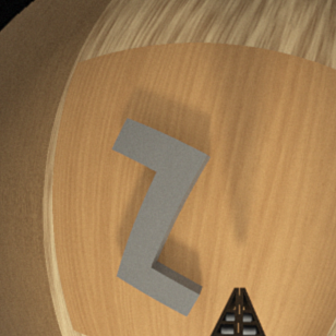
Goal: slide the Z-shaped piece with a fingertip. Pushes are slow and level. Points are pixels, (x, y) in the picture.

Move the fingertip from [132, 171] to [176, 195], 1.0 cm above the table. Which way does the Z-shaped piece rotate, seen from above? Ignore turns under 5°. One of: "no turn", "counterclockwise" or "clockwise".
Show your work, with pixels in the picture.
In the picture, it goes mostly right.
The center of mass is at [155, 220].
The push's line passes above the center of mass.
Pushing right, above the center of mass, turns it clockwise.
Answer: clockwise
